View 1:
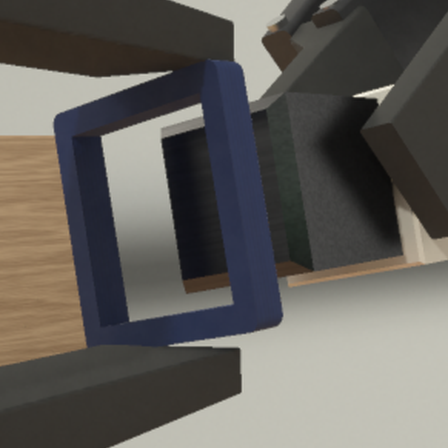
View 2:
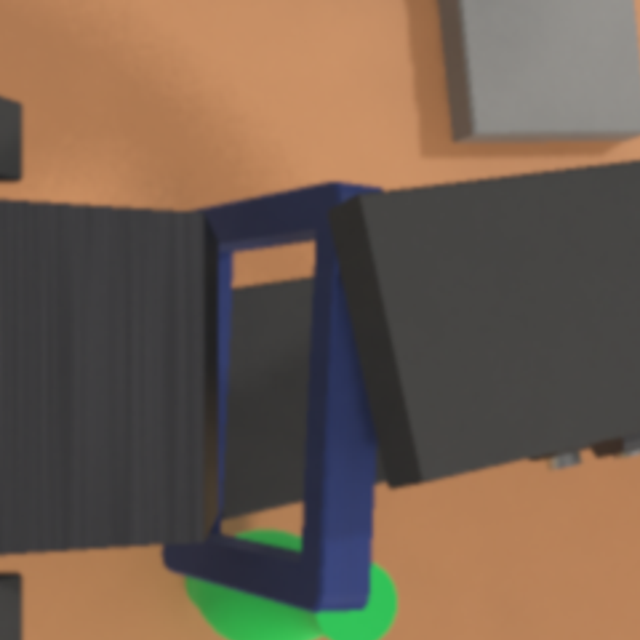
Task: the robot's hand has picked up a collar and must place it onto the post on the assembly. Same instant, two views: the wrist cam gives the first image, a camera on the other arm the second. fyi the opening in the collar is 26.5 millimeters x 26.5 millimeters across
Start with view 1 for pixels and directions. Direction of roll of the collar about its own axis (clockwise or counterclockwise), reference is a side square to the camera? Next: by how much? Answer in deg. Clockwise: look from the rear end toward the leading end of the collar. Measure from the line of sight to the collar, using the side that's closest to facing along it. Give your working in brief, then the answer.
Across its leading end, its midline runs from (157, 89) to (196, 338)
Square to the camera, that would run from (165, 87) to (187, 339)
So it's rolled about 6° counterclockwise
Final answer: Counterclockwise, 6°
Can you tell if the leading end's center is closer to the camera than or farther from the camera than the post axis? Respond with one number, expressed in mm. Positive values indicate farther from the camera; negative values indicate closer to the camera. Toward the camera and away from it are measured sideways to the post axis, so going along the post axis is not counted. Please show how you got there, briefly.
View 1: leading end at (176, 213), post at (222, 197)
View 2: leading end at (240, 393), post at (169, 377)
Let g be the gap along the axis, d the offset away from view 1's camera, and s the offset downward in view 1
s ≈ 1.7 mm
In view 1 it looks 5.9 mm out along the axis: 0.74 g + 0.68 d - 0.01 s = 5.9
In view 2 it looks 1.4 mm across the axis (down is positive): 0.99 d + 0.11 s = 1.4
Solving: g = 6.9 mm, d = 1.2 mm
Final answer: 1.2
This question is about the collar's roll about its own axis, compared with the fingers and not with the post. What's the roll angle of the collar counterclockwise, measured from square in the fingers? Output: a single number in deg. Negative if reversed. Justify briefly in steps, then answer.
Across its leading end, its midline runs from (157, 89) to (196, 338)
Square in the fingers, that would run from (169, 86) to (184, 339)
So it's rolled about 8° counterclockwise
Final answer: 8
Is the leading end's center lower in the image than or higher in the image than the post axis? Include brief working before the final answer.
Leading end at (176, 213), post at (222, 197)
Gap along the axis ≈ 6.9 mm
Pushed straight on, it lands at (217, 209)
Its miss has a component of 11.9 px down in the image
Scale that way ≈ 7.11 px/mm
Offset = 11.9 / 7.11 = 1.7 mm
Final answer: Lower
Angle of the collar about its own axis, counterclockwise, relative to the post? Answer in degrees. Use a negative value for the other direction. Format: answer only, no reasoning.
0
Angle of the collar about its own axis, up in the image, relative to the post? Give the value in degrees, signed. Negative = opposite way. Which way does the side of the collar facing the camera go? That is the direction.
0
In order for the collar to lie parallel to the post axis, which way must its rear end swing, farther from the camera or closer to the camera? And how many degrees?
Closer, 3°
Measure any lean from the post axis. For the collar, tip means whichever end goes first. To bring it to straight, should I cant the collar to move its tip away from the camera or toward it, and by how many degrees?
Tip away from the camera, 3°
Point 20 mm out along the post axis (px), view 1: (91, 206)
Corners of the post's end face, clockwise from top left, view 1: (160, 138), (266, 108), (290, 260), (182, 280)
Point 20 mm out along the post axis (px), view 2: (384, 377)
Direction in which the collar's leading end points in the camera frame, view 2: [-0.80, -0.05, -0.60]
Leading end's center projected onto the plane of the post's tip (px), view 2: (162, 393)
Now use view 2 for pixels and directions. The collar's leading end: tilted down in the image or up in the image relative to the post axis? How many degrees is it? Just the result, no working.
Up, 3°
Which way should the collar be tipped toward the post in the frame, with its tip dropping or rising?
dropping
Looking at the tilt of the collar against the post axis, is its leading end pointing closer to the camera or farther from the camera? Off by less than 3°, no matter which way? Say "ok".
ok
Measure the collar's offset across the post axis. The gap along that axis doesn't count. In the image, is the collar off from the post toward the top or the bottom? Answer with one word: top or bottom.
bottom
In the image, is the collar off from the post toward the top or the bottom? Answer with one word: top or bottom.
bottom
